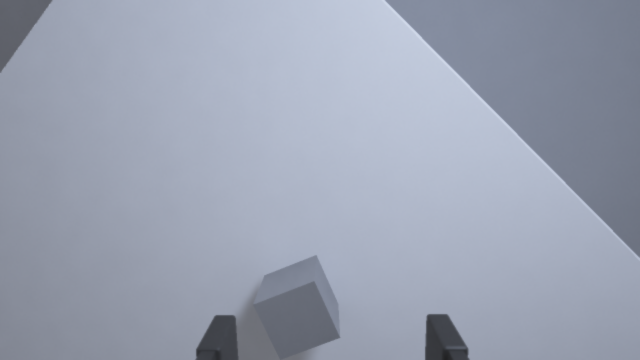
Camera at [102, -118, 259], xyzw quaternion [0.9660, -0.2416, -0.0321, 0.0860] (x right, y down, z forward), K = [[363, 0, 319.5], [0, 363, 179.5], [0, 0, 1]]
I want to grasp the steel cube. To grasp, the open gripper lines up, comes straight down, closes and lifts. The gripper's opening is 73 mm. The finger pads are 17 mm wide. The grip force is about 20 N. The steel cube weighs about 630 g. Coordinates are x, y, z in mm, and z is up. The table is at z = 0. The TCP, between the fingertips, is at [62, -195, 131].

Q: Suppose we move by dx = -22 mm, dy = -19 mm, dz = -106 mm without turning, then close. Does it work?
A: No.
